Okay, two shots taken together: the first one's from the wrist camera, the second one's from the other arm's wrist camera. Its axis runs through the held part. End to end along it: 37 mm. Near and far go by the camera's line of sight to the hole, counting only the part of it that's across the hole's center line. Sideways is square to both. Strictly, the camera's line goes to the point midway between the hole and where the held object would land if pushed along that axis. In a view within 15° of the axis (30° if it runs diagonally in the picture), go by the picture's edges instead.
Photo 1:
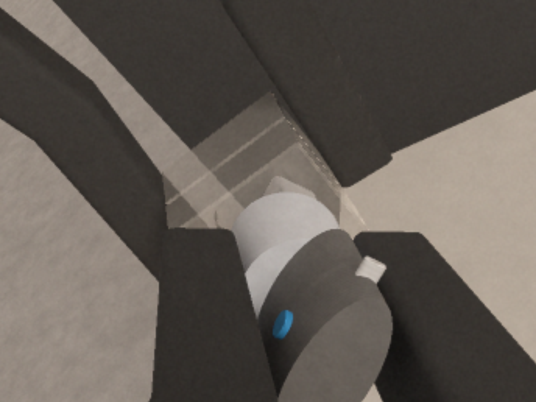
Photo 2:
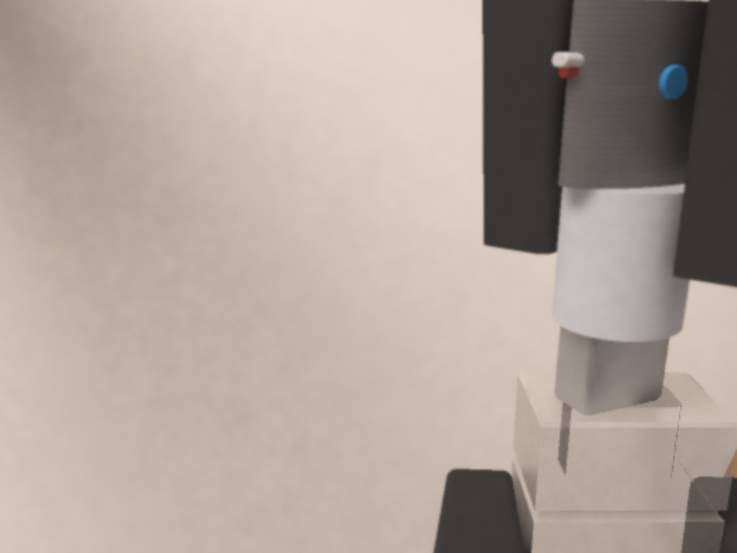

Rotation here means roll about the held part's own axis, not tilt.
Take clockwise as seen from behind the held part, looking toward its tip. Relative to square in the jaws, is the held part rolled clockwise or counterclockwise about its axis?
Clockwise
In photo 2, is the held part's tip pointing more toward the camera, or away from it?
Away
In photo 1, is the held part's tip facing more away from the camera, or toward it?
Away
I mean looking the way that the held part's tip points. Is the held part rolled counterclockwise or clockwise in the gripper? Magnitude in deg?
Clockwise, 24.8°
